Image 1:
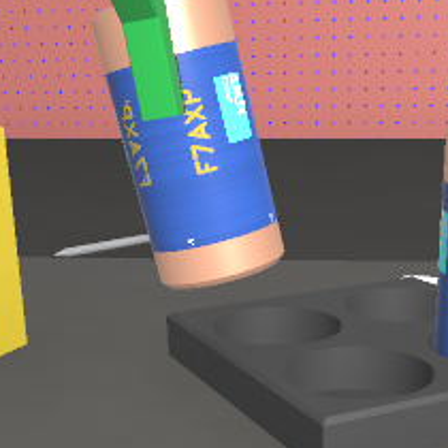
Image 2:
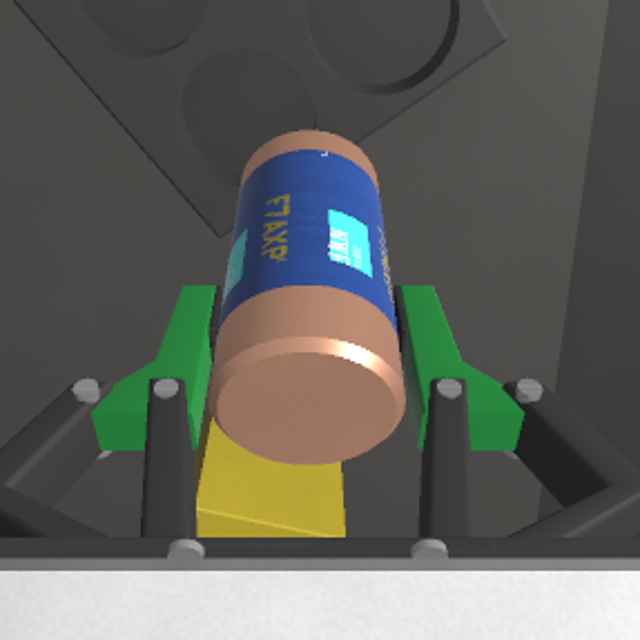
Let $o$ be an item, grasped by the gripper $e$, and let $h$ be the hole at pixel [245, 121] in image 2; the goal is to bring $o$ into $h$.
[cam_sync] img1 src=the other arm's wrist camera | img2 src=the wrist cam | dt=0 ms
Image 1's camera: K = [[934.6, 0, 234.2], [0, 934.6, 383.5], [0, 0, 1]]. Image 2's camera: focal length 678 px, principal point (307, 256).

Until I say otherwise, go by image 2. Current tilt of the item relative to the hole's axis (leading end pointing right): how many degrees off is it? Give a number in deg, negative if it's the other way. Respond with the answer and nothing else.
-1

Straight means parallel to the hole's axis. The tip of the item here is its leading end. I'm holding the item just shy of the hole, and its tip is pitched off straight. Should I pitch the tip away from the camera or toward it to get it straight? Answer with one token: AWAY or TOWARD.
AWAY

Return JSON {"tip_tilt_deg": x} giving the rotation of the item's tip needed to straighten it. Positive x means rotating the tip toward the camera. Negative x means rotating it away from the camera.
{"tip_tilt_deg": -13}

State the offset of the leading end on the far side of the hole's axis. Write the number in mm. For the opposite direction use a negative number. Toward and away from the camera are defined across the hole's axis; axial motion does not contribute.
10.4

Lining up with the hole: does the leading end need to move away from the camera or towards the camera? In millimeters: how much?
Towards, 10.4 mm
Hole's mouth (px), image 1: (276, 325)
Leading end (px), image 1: (224, 271)
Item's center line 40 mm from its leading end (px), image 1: (192, 145)
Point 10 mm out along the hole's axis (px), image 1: (276, 297)
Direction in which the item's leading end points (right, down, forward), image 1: [0.24, 0.92, 0.30]
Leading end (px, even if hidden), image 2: (309, 187)
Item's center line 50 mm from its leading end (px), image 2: (308, 303)
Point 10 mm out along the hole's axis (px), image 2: (242, 130)
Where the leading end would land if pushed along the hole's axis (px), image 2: (309, 162)
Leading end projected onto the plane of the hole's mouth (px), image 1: (226, 341)

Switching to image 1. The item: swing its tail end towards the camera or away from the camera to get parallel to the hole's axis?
Towards

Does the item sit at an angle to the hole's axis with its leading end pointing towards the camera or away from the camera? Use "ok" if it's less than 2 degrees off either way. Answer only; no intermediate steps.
Towards
